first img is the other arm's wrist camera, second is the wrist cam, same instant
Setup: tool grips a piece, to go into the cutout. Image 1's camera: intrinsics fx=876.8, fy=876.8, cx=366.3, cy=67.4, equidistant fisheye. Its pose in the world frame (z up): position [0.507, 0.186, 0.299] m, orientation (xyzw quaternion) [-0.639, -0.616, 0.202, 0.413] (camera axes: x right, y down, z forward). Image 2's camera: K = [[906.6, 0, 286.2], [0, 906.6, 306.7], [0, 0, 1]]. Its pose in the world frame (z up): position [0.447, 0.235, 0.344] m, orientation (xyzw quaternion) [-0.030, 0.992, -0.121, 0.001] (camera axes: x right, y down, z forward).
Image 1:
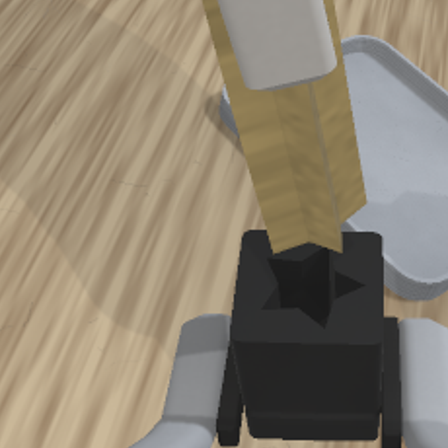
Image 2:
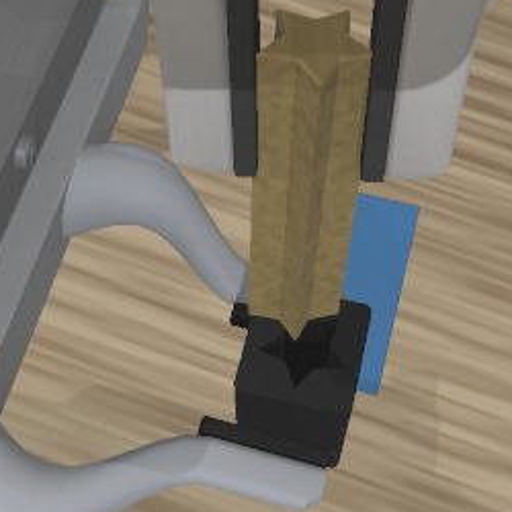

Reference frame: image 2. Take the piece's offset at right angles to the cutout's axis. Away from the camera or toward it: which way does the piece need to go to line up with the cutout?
away

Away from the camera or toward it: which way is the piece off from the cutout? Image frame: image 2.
toward

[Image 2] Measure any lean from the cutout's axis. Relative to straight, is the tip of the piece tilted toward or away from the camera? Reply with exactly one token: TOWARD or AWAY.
TOWARD

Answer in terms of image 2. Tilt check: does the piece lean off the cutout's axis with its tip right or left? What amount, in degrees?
left, 1°

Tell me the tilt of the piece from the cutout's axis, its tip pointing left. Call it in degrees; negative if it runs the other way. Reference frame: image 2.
1

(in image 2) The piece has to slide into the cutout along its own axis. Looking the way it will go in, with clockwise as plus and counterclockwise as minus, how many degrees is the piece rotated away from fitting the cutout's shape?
-15°

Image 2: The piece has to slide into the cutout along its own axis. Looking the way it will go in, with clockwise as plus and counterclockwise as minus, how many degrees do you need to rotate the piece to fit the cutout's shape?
+15°
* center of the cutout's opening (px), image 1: (309, 284)
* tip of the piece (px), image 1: (312, 219)
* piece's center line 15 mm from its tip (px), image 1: (287, 110)
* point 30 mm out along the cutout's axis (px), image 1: (298, 82)
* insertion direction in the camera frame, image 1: [-0.01, 0.78, 0.62]
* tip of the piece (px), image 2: (292, 303)
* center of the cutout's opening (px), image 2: (304, 346)
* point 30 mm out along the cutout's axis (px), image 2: (316, 228)
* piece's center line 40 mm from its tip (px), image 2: (316, 45)
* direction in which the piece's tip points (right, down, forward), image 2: [-0.05, 0.57, 0.82]
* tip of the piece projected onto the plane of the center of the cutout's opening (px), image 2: (289, 349)
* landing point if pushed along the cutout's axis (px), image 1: (316, 297)

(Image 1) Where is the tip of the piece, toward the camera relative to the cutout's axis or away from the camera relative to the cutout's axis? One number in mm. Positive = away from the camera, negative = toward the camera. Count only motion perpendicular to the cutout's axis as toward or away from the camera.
-2.0
